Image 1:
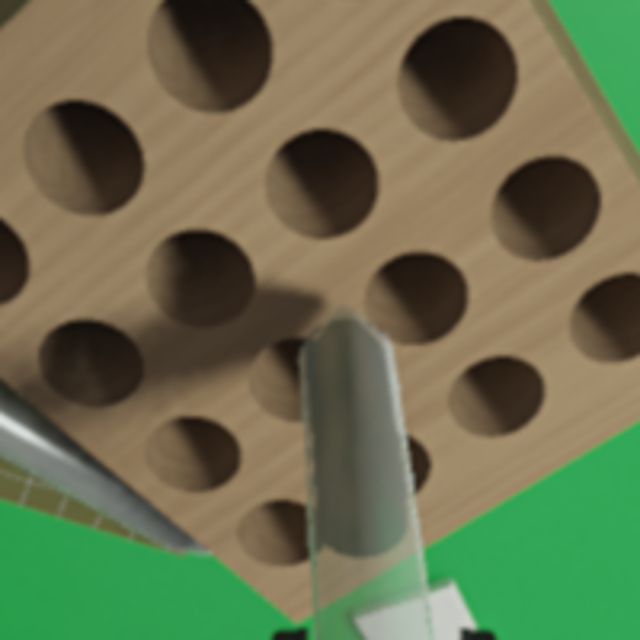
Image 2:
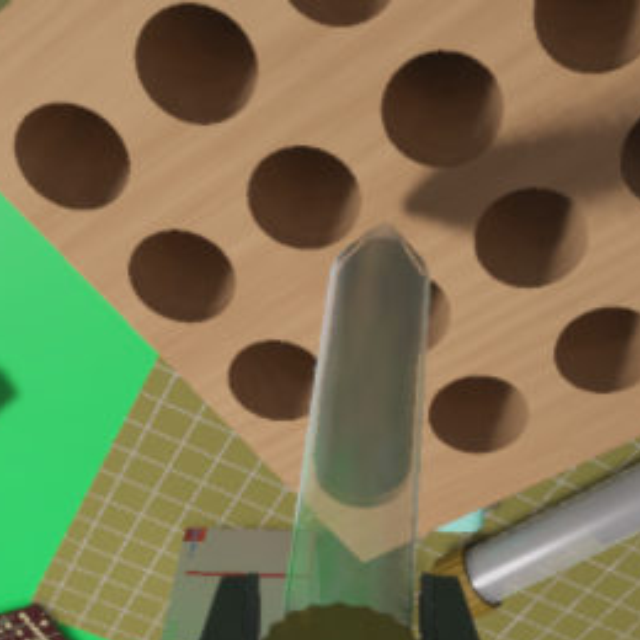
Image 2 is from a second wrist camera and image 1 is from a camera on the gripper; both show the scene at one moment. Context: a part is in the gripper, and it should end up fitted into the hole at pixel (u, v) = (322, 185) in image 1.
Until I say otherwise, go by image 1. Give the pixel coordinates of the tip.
(342, 314)
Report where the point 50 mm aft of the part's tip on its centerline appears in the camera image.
(359, 489)
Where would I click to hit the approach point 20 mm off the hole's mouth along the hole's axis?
(327, 244)
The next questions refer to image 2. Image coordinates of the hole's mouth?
(397, 314)
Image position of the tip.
(384, 232)
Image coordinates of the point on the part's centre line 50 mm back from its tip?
(366, 422)
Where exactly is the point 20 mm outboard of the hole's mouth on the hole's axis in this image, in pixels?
(391, 382)
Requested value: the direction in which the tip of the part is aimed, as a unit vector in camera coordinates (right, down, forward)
[0.08, -0.75, 0.66]
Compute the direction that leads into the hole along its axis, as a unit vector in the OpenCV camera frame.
[0.08, -0.75, 0.66]
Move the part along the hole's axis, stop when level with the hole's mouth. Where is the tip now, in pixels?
(386, 211)
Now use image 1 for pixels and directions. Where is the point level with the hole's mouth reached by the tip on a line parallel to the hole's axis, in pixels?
(340, 295)
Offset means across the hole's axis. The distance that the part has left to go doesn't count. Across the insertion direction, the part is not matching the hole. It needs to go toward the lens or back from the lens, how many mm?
Toward the lens, 21.2 mm.
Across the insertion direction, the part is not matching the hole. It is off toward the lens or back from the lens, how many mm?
Back from the lens, 21.2 mm.
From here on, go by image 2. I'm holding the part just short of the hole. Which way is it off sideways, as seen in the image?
Left.
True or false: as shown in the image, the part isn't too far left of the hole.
False
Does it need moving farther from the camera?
Yes.
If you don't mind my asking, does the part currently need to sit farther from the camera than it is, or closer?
farther
